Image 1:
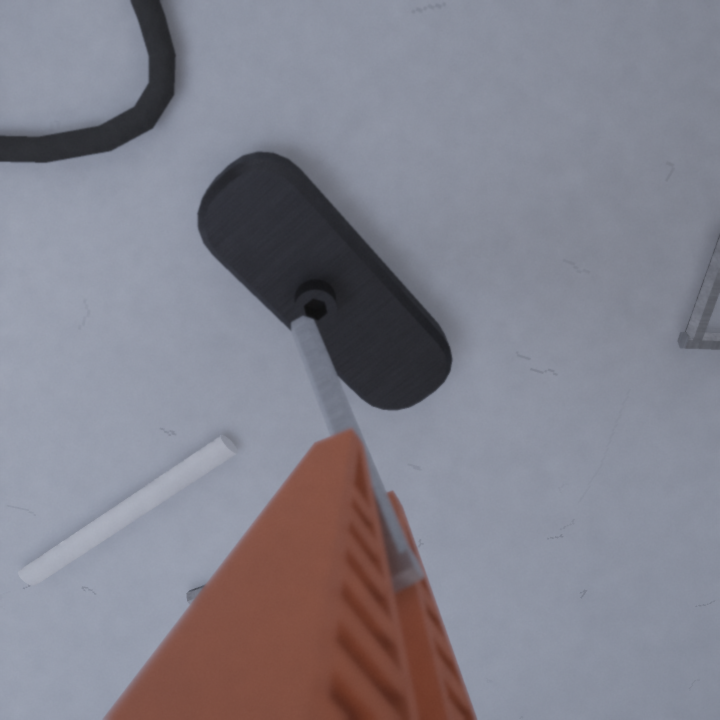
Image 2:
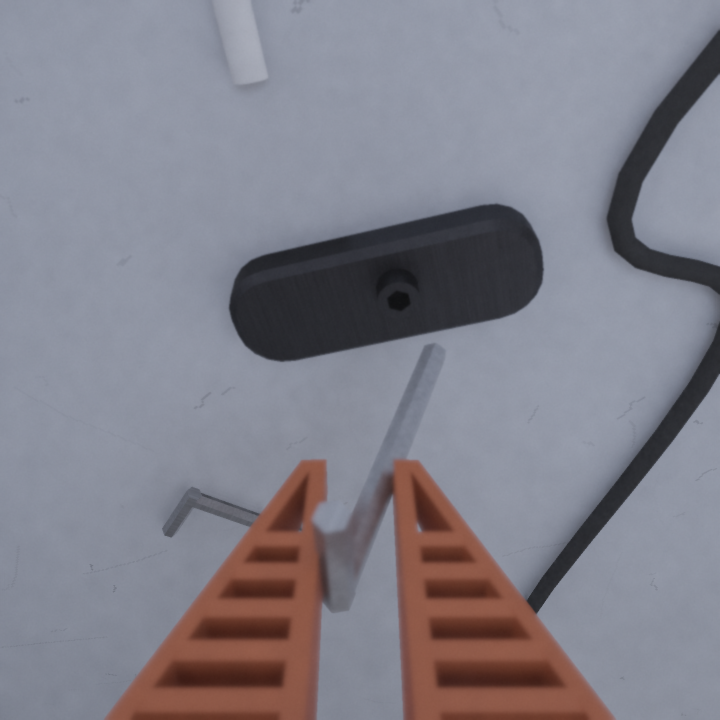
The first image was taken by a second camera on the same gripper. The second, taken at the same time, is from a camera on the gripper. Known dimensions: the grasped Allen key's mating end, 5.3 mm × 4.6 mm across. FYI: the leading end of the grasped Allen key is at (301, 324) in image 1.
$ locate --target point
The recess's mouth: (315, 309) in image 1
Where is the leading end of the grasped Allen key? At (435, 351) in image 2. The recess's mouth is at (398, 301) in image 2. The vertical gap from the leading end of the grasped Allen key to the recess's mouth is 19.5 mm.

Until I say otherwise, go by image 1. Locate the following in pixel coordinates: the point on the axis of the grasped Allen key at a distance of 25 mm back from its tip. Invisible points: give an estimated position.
(338, 415)
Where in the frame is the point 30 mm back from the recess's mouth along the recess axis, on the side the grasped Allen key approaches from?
(316, 374)
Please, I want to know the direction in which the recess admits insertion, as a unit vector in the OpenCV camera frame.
[-0.07, -0.48, 0.87]
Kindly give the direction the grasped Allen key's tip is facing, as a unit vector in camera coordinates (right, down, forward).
[-0.32, -0.68, 0.66]
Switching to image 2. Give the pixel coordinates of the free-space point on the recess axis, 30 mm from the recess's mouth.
(409, 383)
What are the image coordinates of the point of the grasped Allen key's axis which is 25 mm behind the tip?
(399, 438)
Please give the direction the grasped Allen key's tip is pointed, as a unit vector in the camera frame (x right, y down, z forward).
[0.34, -0.65, 0.68]
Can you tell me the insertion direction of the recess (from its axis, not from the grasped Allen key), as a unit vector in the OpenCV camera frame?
[-0.02, -0.61, 0.79]
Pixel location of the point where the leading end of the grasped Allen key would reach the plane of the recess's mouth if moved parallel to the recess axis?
(425, 301)
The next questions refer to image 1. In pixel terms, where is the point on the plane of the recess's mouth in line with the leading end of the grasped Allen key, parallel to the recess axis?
(302, 287)
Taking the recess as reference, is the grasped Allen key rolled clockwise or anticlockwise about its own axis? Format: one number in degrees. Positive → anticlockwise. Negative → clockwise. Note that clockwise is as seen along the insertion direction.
-13.6
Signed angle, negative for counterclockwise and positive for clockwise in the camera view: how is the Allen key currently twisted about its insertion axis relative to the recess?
13.6°
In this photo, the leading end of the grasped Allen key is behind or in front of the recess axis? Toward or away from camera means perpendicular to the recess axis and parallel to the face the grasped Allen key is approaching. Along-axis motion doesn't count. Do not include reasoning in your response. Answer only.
In front
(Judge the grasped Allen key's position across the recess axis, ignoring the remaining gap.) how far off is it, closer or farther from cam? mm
closer, 5.6 mm
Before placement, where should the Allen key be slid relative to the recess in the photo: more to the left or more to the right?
It should be slid more to the right.
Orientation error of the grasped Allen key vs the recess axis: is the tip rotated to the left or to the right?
Left
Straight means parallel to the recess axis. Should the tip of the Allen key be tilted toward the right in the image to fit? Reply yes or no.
yes
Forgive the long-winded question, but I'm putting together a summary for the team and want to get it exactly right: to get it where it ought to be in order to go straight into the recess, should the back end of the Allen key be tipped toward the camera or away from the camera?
Toward
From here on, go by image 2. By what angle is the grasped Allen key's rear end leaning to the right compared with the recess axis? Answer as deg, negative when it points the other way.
-21.9
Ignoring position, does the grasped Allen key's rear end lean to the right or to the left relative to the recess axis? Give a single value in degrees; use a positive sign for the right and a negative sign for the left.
-21.9
